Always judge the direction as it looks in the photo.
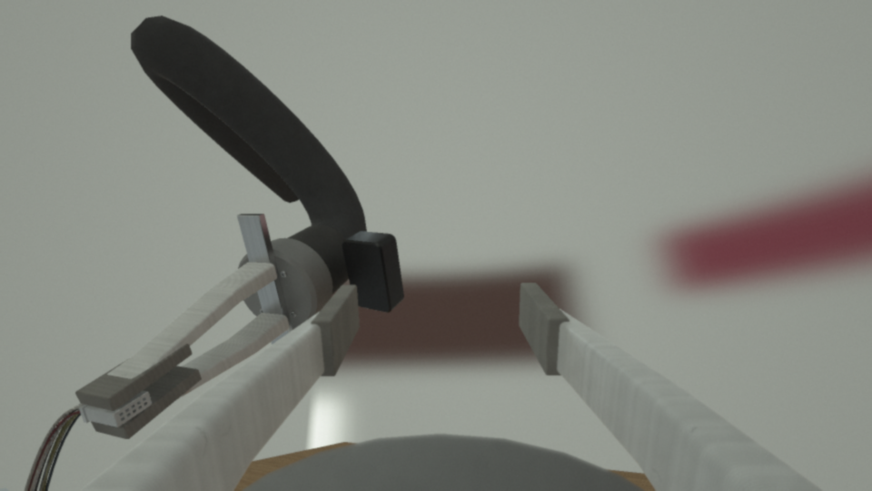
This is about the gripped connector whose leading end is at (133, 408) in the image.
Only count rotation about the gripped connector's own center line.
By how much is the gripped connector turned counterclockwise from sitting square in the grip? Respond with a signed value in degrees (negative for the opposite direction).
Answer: -6
